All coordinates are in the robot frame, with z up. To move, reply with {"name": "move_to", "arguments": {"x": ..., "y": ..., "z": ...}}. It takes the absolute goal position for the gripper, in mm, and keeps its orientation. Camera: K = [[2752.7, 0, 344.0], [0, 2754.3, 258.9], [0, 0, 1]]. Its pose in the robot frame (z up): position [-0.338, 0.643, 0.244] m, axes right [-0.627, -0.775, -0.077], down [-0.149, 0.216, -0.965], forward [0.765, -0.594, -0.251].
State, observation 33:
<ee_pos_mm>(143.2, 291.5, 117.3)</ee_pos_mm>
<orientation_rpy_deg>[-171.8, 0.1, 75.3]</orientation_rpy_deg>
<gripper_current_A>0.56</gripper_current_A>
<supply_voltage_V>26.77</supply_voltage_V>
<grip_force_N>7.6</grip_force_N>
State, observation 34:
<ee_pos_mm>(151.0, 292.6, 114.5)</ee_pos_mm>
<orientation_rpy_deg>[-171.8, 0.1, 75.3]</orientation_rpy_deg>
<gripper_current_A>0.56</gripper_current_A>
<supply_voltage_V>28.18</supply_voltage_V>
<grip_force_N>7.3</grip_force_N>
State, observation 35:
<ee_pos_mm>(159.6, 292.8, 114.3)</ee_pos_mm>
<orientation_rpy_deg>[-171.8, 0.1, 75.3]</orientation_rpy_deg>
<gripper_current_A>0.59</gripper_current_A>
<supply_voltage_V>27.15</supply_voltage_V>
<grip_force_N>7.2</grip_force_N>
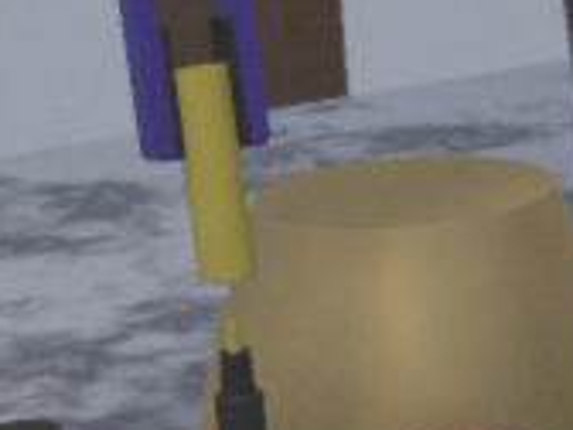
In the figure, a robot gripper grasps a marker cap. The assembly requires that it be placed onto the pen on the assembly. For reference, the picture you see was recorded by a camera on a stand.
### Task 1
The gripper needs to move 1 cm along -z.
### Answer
{"name": "move_to", "arguments": {"x": 159.6, "y": 292.8, "z": 104.3}}
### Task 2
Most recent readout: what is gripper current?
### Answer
0.59 A
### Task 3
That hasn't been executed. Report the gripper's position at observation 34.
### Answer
(151.0, 292.6, 114.5)
